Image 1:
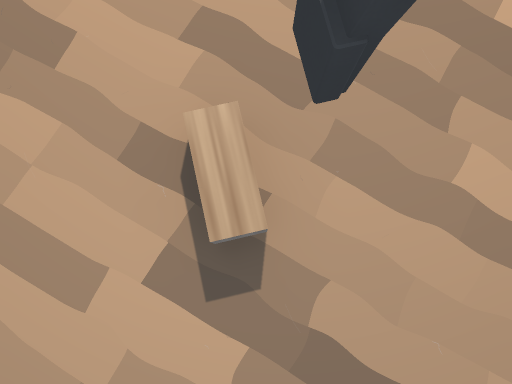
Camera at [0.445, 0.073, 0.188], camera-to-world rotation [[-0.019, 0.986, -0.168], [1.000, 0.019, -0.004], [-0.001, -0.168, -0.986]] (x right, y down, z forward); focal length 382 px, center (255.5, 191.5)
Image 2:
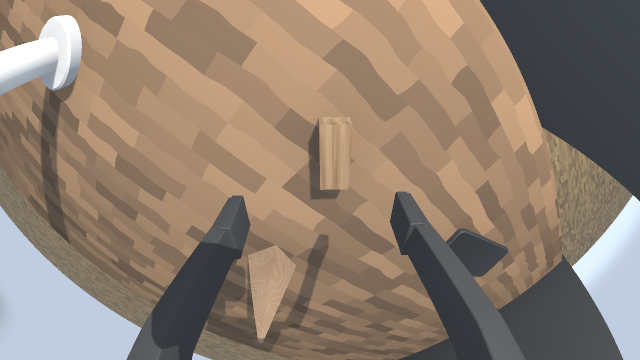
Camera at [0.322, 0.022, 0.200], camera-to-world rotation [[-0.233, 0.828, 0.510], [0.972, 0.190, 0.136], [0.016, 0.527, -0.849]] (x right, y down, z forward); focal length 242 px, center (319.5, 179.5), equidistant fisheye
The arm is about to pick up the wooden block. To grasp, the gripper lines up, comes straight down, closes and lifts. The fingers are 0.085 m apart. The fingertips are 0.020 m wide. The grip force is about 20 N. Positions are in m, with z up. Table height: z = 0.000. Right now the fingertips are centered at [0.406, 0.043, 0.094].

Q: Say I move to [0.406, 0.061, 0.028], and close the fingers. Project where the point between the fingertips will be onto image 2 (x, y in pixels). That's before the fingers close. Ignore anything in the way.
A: [339, 162]

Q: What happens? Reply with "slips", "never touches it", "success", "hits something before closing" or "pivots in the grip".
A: never touches it
